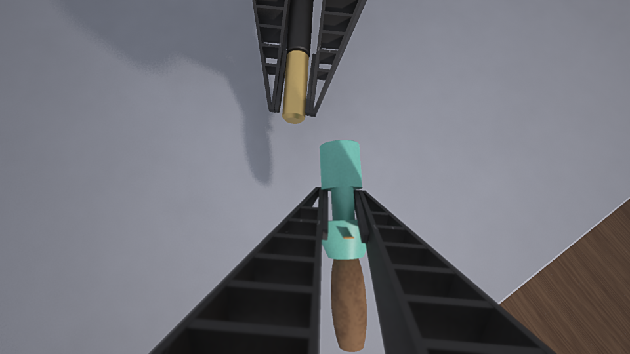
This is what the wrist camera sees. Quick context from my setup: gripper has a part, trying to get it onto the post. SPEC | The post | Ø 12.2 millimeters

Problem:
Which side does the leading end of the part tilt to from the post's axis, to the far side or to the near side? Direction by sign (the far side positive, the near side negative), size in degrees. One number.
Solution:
0.2
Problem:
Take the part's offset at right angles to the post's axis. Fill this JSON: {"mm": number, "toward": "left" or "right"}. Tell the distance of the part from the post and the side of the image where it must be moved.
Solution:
{"mm": 22.8, "toward": "left"}
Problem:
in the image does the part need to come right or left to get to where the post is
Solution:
left
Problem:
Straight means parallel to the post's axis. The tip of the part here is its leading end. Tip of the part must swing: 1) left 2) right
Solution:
2
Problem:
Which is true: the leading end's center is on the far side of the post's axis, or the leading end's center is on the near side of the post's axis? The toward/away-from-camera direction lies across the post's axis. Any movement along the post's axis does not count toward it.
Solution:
Near side
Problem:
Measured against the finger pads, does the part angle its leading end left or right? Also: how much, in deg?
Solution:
7.0 degrees left
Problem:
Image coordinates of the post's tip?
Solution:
(293, 120)
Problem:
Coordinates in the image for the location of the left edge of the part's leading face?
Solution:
(319, 146)
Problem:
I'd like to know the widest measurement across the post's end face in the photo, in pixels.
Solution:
16
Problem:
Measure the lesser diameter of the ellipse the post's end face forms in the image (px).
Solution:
6
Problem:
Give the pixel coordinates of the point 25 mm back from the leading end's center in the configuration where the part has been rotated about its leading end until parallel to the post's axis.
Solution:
(336, 200)
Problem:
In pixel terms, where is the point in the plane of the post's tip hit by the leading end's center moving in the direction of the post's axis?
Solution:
(340, 110)
